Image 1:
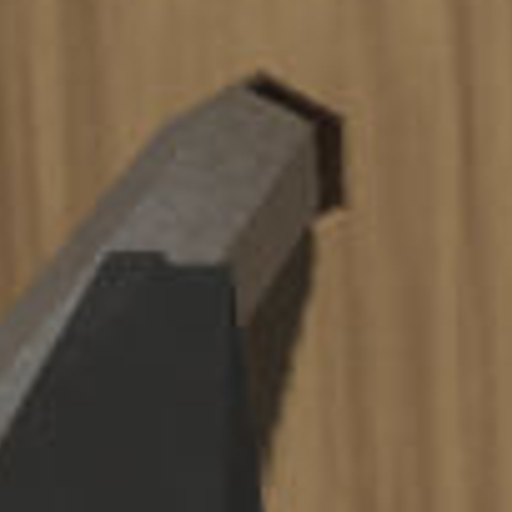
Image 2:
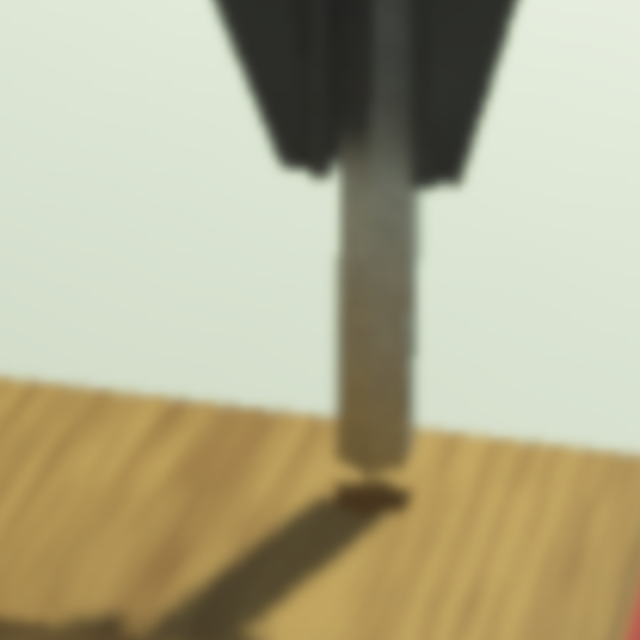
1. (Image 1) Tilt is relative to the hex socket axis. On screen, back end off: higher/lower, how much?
Lower, 10°
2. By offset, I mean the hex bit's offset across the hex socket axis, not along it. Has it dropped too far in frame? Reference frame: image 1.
No
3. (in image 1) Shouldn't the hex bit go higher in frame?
No
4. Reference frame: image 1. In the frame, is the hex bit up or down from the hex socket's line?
It's up from the line in the frame.
